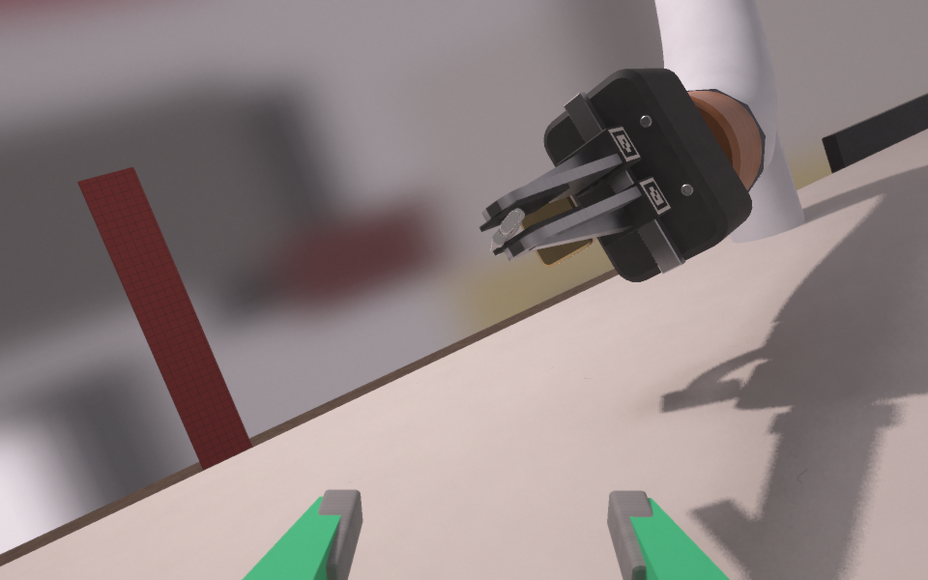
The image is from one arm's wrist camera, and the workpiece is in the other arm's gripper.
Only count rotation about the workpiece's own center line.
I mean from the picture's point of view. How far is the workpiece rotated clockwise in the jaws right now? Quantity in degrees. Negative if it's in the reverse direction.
-21
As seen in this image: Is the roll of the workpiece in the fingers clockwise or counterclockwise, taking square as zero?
Counterclockwise
